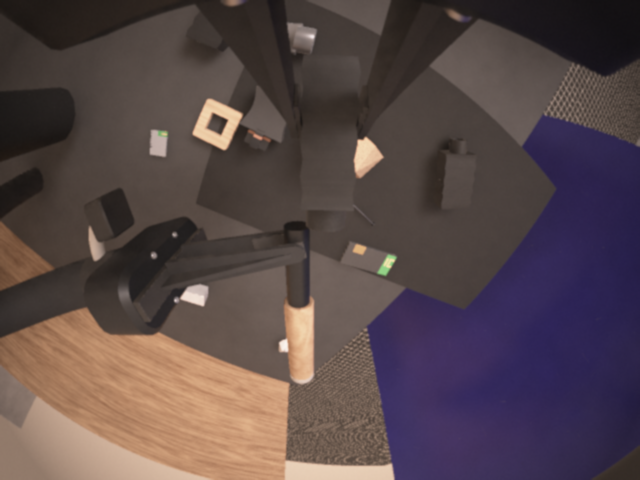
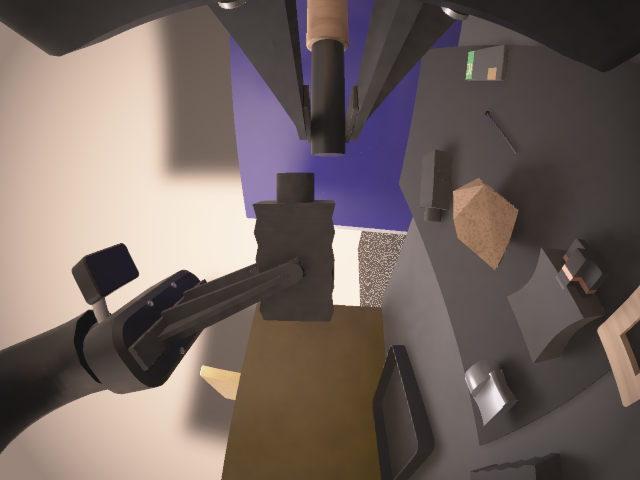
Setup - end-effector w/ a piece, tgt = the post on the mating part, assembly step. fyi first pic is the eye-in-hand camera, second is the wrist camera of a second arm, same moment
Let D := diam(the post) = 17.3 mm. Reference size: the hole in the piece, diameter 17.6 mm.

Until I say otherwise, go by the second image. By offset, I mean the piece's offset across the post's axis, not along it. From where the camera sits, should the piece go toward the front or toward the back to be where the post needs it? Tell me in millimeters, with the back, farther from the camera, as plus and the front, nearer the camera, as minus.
-18.4 mm

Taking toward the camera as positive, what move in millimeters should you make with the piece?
18.4 mm

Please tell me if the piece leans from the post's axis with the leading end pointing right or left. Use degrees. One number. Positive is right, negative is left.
0
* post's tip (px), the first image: (296, 225)
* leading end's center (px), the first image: (325, 224)
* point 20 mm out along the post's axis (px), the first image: (296, 195)
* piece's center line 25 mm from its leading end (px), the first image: (326, 181)
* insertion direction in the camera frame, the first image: [-0.02, 0.90, 0.44]
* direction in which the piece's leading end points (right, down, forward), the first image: [-0.02, 0.90, 0.44]
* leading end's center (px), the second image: (295, 173)
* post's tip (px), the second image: (328, 154)
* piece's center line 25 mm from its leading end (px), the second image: (295, 216)
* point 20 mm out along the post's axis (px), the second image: (328, 194)
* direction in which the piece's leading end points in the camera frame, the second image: [0.00, -0.98, -0.22]
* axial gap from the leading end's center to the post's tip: 8.7 mm
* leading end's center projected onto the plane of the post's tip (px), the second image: (295, 158)
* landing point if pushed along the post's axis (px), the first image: (324, 238)

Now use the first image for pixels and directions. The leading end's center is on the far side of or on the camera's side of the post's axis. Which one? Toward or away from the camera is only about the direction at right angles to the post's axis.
camera's side

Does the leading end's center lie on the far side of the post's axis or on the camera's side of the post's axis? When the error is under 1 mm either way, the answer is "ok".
camera's side
